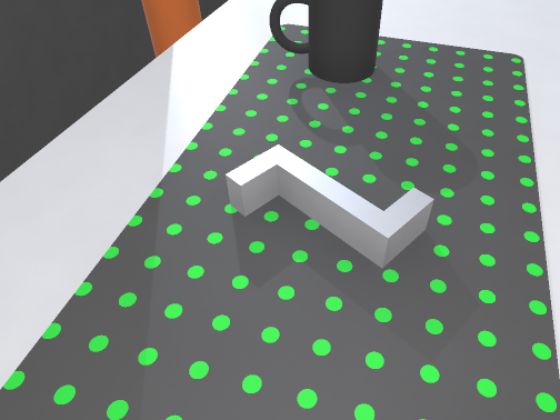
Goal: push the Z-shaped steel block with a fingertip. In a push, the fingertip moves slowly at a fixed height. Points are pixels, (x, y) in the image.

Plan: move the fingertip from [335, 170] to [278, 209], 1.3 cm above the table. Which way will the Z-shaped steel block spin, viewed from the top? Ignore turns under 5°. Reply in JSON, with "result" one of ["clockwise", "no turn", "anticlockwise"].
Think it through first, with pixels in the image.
In the image, it goes mostly left.
The center of mass is at [326, 202].
The push's line passes above the center of mass.
Pushing left, above the center of mass, turns it counterclockwise.
Answer: {"result": "anticlockwise"}
